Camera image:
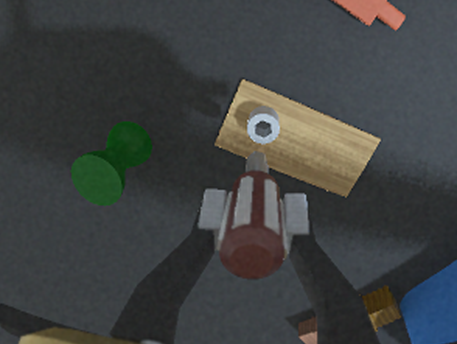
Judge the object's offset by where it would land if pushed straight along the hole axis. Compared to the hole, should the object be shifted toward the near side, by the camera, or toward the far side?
Toward the near side, 5.1 mm.
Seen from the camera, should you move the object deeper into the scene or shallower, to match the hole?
Shallower
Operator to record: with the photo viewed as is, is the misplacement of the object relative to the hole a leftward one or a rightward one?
Leftward
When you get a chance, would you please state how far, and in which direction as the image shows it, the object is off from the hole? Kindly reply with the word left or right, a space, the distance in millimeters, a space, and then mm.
left 1.4 mm
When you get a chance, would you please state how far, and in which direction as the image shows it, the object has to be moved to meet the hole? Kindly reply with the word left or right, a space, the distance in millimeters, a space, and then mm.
right 1.4 mm
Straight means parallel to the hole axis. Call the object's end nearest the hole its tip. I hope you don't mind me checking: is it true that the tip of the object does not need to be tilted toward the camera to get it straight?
No
